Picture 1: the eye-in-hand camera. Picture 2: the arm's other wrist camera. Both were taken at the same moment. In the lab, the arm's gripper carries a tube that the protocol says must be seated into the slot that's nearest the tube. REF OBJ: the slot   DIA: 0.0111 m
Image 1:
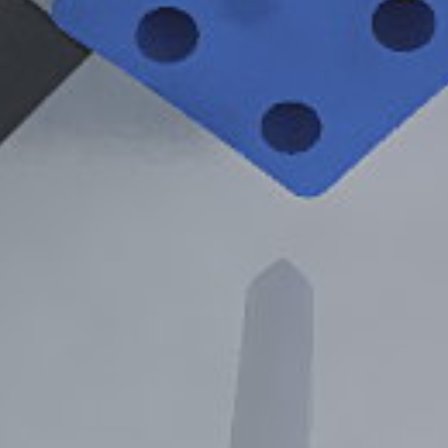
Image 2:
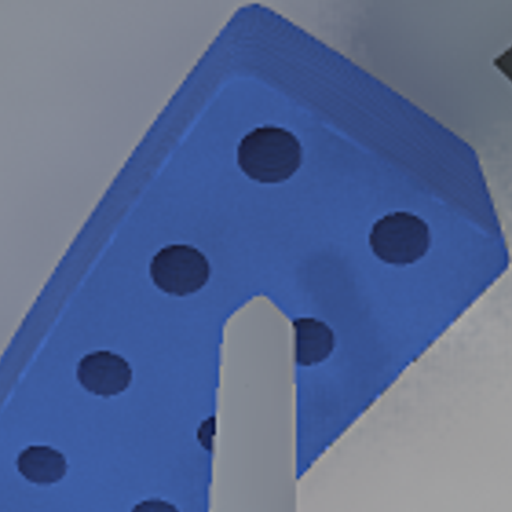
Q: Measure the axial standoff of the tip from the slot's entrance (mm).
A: 50
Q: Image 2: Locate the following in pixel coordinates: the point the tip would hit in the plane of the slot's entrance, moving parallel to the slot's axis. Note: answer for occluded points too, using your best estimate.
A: [269, 155]
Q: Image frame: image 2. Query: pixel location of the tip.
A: [260, 302]
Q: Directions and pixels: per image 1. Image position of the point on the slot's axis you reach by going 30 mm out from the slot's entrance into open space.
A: [286, 201]
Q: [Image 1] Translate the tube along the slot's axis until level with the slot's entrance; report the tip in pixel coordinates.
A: [290, 127]
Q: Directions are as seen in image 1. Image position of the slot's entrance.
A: [290, 127]
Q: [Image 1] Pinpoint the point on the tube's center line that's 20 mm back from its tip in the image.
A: [276, 346]
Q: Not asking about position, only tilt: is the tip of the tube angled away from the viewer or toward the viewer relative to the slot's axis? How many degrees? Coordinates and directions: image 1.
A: 0 degrees
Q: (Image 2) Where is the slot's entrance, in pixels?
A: [269, 155]
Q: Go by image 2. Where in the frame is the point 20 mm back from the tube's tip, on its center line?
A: [257, 388]
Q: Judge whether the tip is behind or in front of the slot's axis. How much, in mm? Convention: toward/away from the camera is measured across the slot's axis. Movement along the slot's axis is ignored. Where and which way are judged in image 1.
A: 0 mm
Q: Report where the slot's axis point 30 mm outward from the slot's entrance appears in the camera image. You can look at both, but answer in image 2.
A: [264, 232]
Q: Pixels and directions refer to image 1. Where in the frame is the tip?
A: [282, 265]
